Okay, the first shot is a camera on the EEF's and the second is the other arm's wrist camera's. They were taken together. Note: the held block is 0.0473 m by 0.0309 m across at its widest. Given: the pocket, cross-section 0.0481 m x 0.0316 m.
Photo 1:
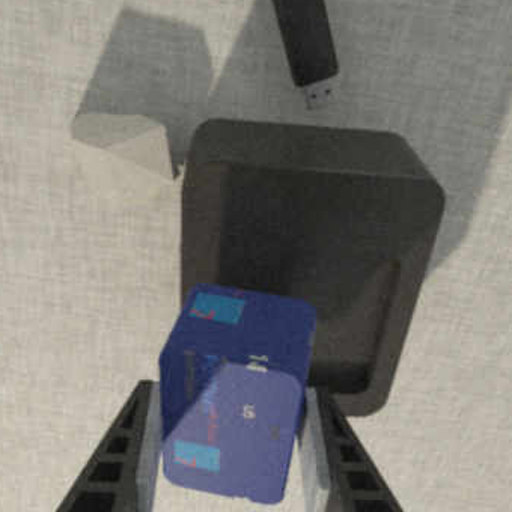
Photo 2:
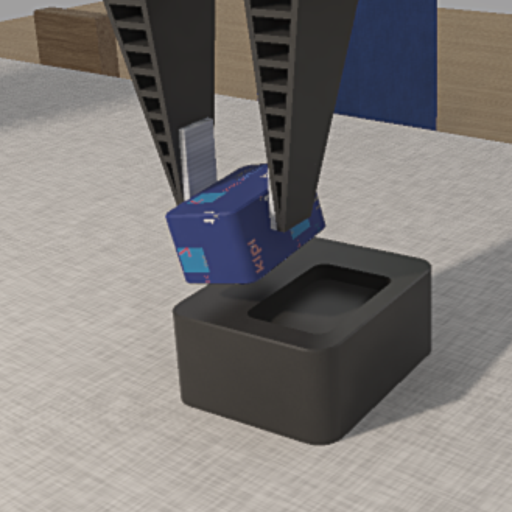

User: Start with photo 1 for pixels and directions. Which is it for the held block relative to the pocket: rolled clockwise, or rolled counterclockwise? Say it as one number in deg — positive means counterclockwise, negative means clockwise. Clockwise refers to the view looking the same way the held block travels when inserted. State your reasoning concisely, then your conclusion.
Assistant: Across its leading end, its midline runs from [192, 353] to [303, 374]
Matched to the pocket, that would run from [192, 353] to [303, 374]
So it's rolled about 0°
Final answer: 0

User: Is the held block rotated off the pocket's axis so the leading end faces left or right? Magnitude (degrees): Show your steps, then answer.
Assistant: Leading end at [247, 364]
20 mm back along its center line: [230, 421]
If it were straight, that would be at [248, 419]
The difference has a component of 18.9 px left
At about 4.32 px/mm, that's 18.9 / 4.32 = 4.4 mm
Its tail end leans asin(4.4 / 20) = 13° that way, so its leading end points right
Final answer: 13° right
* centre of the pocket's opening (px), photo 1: [328, 327]
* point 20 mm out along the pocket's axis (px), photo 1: [339, 375]
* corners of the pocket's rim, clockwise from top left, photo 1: [281, 246], [405, 253], [367, 395], [263, 390]
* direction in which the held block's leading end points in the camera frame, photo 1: [0.18, -0.62, 0.76]
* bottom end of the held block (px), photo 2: [258, 254]
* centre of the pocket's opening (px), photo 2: [321, 296]
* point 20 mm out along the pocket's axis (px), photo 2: [319, 241]
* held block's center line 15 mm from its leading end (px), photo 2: [246, 213]
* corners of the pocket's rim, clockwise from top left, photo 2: [241, 315], [319, 261], [396, 278], [323, 336]
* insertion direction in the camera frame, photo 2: [0.03, 0.94, 0.35]
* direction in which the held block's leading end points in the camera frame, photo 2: [0.24, 0.92, 0.30]
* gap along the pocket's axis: 12.5 mm
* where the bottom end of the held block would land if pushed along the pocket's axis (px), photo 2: [260, 287]
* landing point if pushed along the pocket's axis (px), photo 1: [246, 335]
